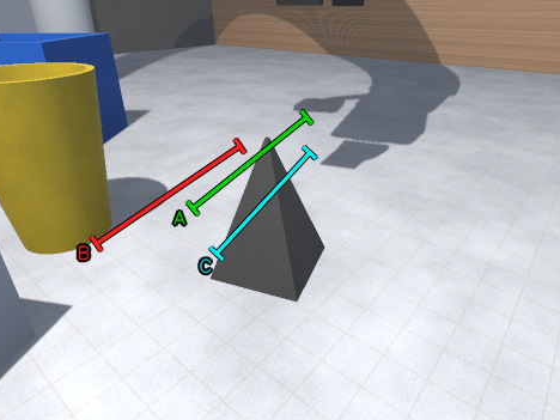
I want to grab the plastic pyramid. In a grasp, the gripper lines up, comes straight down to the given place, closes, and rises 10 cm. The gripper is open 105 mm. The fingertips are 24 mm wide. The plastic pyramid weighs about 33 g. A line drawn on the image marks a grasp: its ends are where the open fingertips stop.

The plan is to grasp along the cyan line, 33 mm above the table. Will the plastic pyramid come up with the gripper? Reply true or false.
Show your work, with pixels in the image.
Open fingertips: (216, 253) and (309, 152)
Way in: clear.
The fingers overlap it by 29 mm from their tips.
Width at the pads: 19 mm
Once gripped, the pads press on it about 20° from head-on.
Weight: about 33 g
Center of mass: (270, 233), 0 mm horizontally from the middle of where it's gripped
The pads can hold that.
Answer: true
